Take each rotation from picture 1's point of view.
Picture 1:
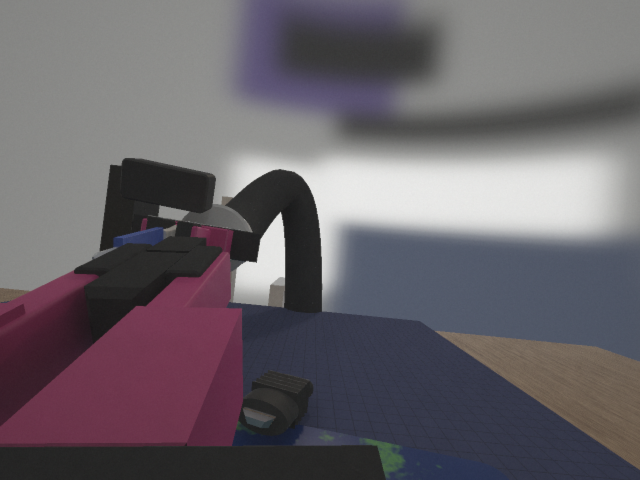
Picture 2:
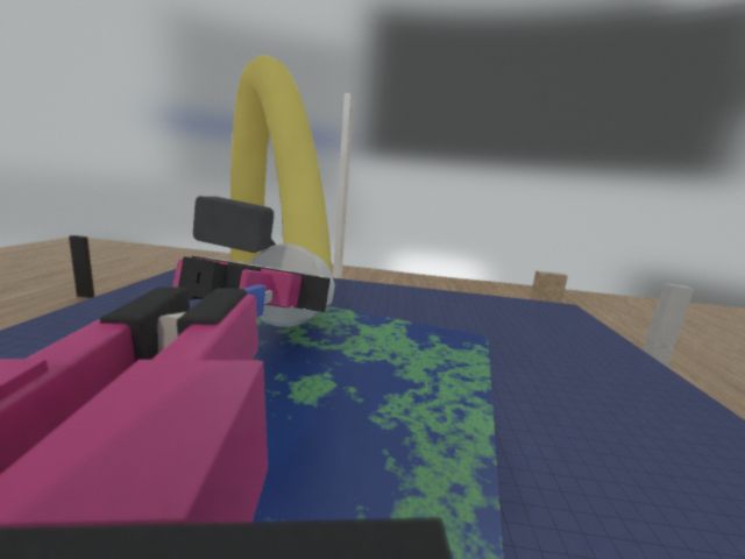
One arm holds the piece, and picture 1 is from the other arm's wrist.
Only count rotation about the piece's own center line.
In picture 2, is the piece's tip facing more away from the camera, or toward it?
away
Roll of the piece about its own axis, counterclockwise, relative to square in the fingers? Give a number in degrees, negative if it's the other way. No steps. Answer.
6
